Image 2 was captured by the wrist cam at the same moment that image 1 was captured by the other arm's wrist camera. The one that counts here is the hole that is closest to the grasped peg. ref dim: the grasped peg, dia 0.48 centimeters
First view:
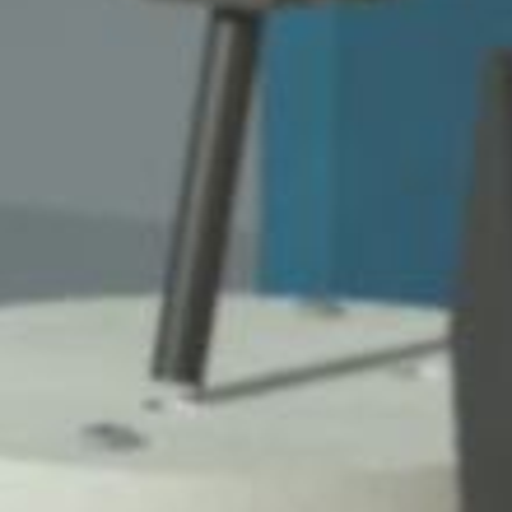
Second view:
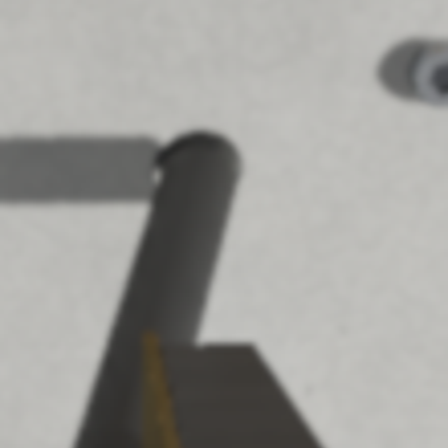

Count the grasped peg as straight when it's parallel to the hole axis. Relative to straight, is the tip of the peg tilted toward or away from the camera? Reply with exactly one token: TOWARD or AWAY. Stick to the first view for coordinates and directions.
TOWARD
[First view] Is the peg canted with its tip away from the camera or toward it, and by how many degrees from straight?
Tip toward the camera, 12°
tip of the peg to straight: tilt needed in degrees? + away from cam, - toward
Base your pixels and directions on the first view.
+12°
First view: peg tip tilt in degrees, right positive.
-9
